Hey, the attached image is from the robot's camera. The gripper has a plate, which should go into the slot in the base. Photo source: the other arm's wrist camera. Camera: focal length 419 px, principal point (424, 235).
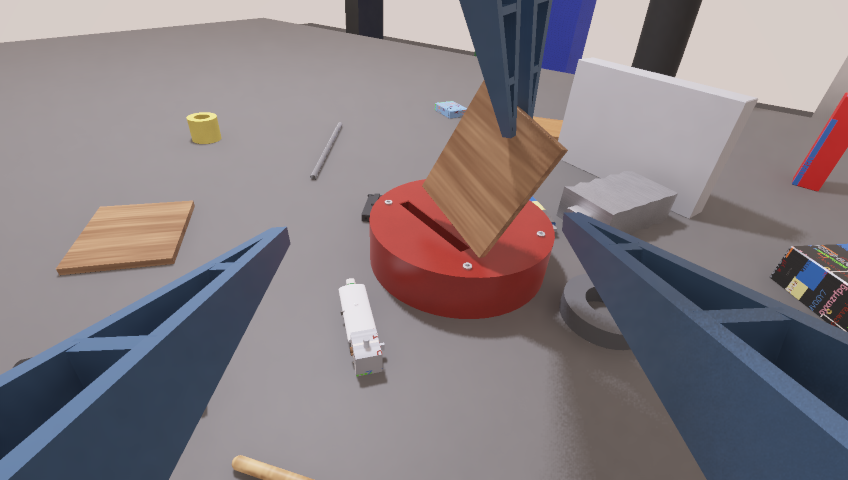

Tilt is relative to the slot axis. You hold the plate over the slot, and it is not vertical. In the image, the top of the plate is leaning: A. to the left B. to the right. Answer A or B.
B

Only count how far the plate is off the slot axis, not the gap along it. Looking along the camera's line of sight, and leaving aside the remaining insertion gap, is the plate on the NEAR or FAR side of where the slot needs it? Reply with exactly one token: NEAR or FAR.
NEAR

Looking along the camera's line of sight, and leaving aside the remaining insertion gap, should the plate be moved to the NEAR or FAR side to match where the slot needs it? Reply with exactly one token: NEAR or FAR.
FAR

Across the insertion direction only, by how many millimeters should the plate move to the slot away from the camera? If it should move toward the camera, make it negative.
+10.6 mm

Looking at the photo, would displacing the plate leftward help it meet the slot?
Yes

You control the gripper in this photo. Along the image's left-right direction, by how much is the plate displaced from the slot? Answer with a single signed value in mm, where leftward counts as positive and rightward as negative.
-10.0 mm

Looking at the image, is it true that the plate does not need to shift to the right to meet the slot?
Yes

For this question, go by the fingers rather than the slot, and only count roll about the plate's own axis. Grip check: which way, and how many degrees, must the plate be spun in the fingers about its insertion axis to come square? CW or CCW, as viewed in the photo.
CCW 16°
